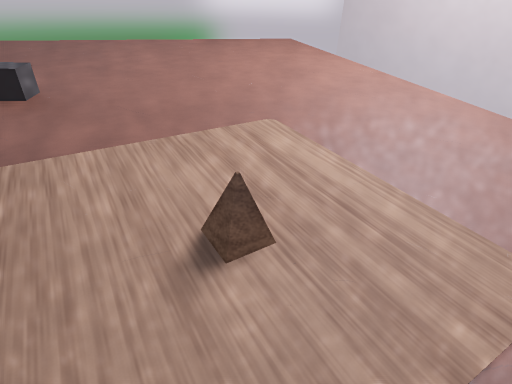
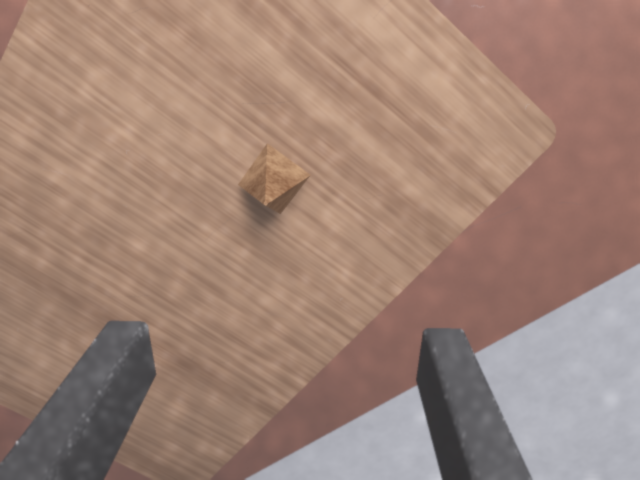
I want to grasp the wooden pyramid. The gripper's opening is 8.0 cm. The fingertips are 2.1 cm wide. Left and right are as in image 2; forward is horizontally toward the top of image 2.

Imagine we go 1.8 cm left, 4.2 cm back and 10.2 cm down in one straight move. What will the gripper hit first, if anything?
Nothing
